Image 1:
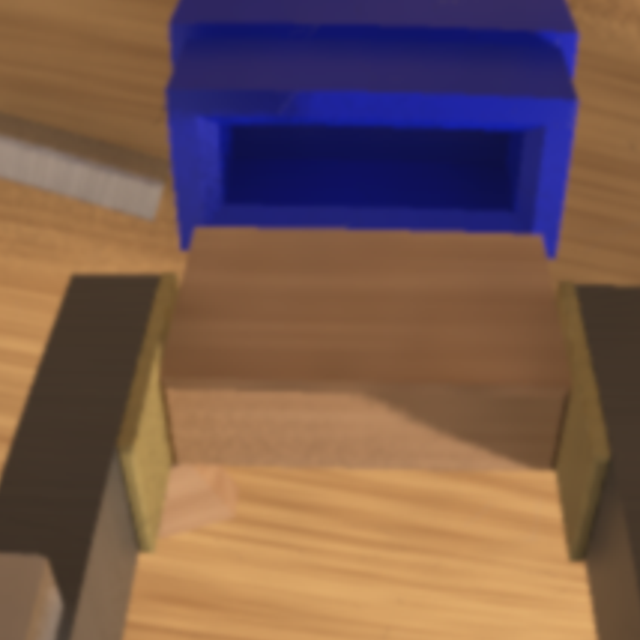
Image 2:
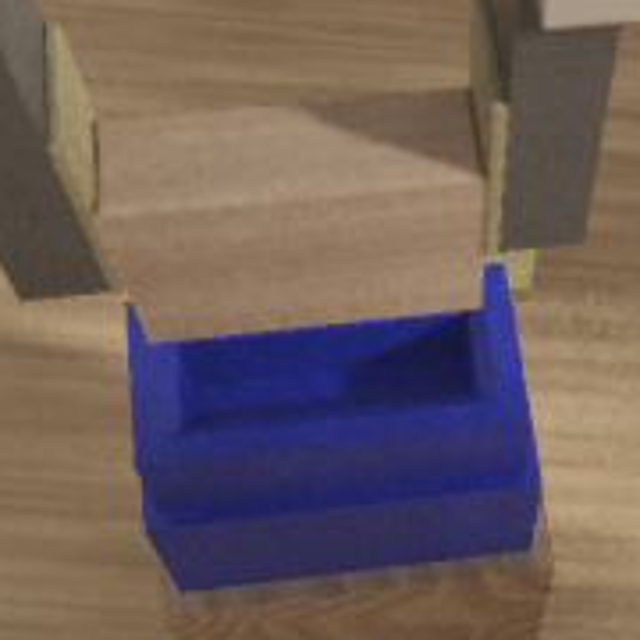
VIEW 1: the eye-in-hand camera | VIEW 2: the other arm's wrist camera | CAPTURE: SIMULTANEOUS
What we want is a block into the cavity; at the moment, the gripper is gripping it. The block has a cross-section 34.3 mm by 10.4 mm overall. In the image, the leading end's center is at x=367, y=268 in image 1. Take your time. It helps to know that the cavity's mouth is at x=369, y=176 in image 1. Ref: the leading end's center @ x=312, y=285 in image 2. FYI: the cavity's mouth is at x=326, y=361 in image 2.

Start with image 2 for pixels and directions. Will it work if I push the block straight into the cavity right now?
Yes. It's lined up and straight, so guide it straight in.
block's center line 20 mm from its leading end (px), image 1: x=364, y=404
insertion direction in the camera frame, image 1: [-0.01, -0.66, 0.76]
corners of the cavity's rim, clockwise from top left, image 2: x=172, y=336, x=467, y=304, x=480, y=387, x=178, y=420
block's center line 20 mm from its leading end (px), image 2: x=292, y=170
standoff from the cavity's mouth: 17 mm
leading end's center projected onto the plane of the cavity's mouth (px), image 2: x=326, y=363
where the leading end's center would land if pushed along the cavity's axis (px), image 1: x=369, y=178
